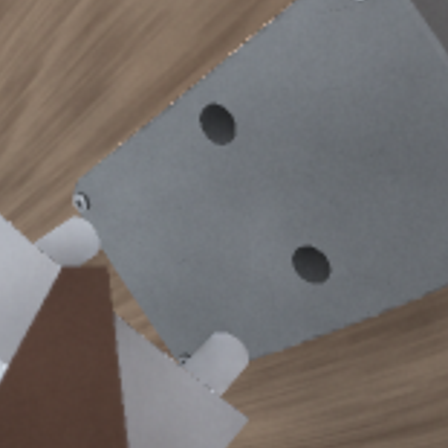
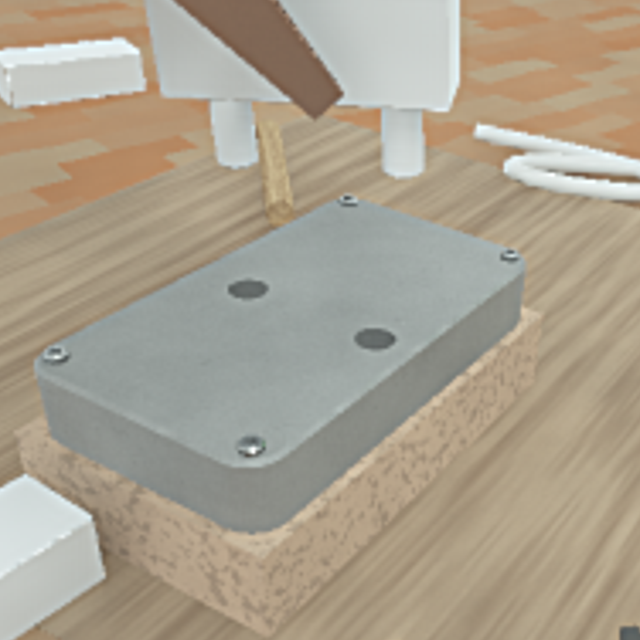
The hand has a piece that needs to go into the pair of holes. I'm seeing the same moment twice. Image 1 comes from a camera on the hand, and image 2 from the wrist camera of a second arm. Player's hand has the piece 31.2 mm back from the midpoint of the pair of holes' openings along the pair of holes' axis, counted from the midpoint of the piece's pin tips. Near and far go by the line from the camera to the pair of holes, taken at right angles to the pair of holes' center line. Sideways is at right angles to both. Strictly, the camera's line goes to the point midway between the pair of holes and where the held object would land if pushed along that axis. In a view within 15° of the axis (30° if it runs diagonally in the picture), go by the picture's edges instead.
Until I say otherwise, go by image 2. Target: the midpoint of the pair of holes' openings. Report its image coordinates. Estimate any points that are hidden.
(309, 313)

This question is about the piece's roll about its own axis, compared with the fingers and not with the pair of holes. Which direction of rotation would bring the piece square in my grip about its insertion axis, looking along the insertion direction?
Counterclockwise

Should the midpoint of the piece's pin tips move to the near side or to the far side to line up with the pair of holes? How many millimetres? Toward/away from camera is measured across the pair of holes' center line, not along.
8.0 mm to the near side

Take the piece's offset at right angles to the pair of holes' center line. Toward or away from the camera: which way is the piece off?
Away from the camera

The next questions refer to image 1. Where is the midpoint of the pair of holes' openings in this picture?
(264, 195)

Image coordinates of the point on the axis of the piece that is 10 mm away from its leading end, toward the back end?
(122, 320)

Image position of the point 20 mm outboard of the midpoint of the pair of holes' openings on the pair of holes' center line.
(209, 239)

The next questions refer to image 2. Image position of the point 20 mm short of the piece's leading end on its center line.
(312, 69)

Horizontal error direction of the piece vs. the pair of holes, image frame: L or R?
R

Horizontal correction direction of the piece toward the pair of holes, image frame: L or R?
L

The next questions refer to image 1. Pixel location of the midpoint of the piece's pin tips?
(155, 291)

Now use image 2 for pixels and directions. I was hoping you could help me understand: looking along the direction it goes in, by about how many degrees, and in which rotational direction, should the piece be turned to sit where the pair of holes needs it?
25° clockwise

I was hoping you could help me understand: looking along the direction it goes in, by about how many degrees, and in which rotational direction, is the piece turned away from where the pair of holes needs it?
25° counterclockwise

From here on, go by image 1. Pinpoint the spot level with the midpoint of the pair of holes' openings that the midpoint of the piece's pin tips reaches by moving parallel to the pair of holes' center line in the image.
(246, 219)

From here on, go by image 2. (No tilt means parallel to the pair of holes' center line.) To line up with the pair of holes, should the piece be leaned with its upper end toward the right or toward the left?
Its upper end should be leaned toward the right.

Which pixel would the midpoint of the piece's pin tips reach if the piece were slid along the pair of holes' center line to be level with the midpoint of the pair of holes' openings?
(323, 296)

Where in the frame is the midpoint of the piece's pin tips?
(320, 166)

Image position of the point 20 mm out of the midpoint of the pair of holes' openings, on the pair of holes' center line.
(307, 231)
